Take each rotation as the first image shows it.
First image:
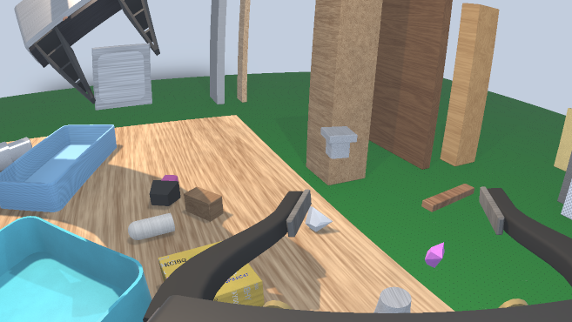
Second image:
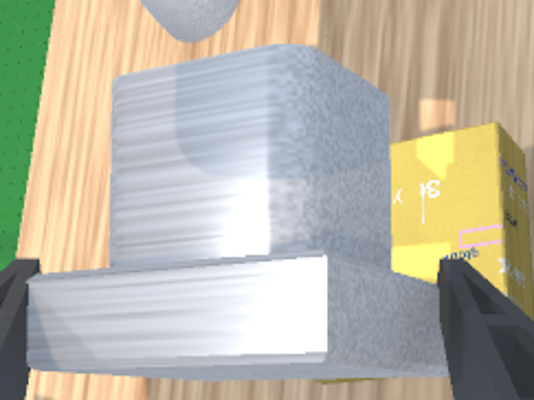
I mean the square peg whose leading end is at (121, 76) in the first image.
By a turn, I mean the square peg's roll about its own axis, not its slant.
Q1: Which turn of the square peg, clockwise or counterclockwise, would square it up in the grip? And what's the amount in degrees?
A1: 31° counterclockwise
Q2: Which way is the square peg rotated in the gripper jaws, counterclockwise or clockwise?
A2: Clockwise
